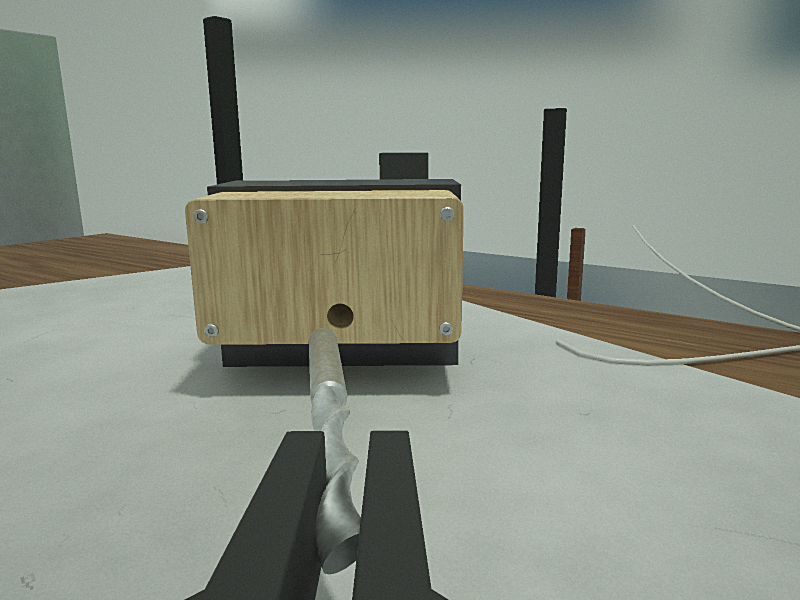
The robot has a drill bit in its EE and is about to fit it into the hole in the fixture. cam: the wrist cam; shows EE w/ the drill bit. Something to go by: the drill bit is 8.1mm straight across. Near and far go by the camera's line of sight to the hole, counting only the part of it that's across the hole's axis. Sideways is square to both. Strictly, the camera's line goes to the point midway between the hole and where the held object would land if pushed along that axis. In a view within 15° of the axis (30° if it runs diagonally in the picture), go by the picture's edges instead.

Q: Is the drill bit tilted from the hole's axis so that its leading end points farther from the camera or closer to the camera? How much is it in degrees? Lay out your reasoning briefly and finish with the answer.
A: Leading end at (322, 340)
50 mm back along its center line: (330, 412)
If it were straight, that would be at (291, 416)
The difference has a component of 14.9 px closer to the camera
At about 4.39 px/mm, that's 14.9 / 4.39 = 3.4 mm
Its tail end leans asin(3.4 / 50) = 4° that way, so its leading end points farther from the camera
So: 4° farther
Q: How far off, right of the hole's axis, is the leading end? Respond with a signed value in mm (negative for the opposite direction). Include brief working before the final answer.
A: Leading end at (322, 340), hole at (340, 316)
Gap along the axis ≈ 31.5 mm
Pushed straight in, it lands at (334, 311)
Its miss has a component of 7.1 px left
Scale that way ≈ 2.94 px/mm
Offset = 7.1 / 2.94 = 2.4 mm
So: -2.4
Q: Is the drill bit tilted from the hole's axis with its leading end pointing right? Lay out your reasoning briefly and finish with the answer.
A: Leading end at (322, 340)
50 mm back along its center line: (330, 412)
If it were straight, that would be at (291, 416)
The difference has a component of 34.9 px right
At about 4.8 px/mm, that's 34.9 / 4.8 = 7.3 mm
Its tail end leans asin(7.3 / 50) = 8° that way, so its leading end points left
So: no
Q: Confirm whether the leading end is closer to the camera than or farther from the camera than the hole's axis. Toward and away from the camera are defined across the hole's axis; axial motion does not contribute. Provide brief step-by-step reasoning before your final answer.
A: Leading end at (322, 340), hole at (340, 316)
Gap along the axis ≈ 31.5 mm
Pushed straight in, it lands at (334, 311)
Its miss has a component of 2.7 px closer to the camera
Scale that way ≈ 2.81 px/mm
Offset = 2.7 / 2.81 = 1.0 mm
So: closer
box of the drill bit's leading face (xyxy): [311, 329, 333, 351]
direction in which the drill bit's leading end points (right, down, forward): [-0.16, -0.24, 0.96]
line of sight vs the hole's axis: 17°
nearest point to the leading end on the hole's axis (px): (329, 346)
